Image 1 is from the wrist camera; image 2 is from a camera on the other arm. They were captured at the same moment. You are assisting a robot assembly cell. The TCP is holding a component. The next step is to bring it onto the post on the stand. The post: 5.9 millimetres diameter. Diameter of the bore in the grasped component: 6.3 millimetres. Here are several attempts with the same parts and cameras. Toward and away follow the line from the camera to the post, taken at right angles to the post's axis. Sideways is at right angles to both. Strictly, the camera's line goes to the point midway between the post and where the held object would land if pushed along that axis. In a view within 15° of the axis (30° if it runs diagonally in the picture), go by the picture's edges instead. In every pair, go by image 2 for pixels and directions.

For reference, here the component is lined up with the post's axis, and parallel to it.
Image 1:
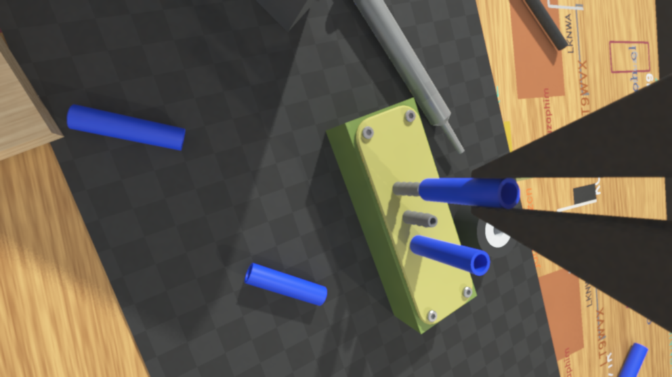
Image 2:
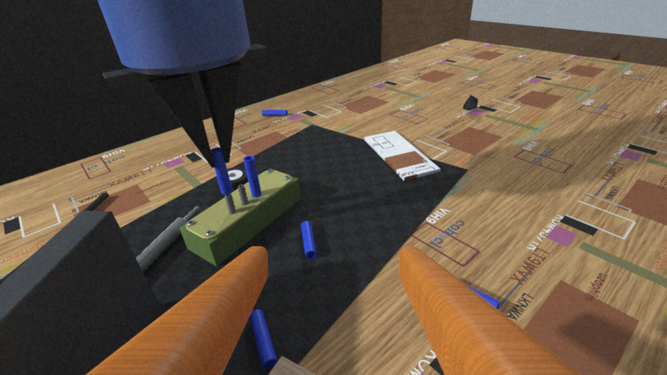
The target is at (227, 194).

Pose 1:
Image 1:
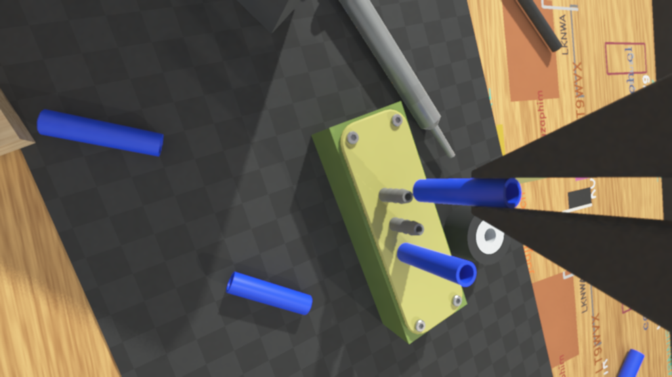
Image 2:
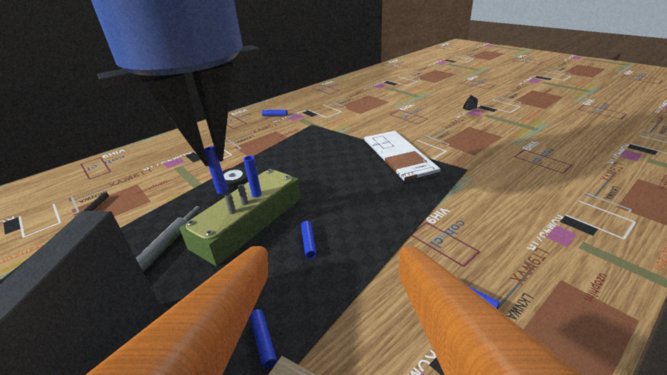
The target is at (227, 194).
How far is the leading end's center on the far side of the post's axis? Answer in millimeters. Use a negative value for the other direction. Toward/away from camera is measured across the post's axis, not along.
3.8
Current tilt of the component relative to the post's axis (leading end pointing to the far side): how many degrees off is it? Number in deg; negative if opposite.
-7
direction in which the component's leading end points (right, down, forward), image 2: [0.13, 0.87, 0.47]
